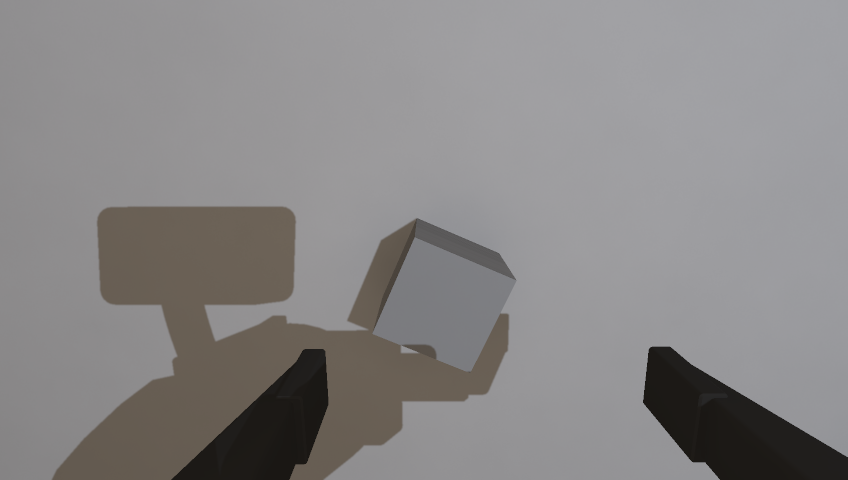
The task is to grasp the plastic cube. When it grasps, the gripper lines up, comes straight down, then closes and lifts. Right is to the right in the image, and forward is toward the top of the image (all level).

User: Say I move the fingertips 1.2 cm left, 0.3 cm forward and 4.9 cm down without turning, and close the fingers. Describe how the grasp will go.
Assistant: It's held firmly, and lifts cleanly.

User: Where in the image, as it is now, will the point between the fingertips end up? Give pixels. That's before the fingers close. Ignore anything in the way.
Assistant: [439, 306]

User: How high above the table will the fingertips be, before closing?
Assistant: 4.0 cm

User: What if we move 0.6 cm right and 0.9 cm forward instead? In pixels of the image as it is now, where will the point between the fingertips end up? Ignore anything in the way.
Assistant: [508, 347]

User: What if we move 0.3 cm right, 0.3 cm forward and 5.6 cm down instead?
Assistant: [475, 299]
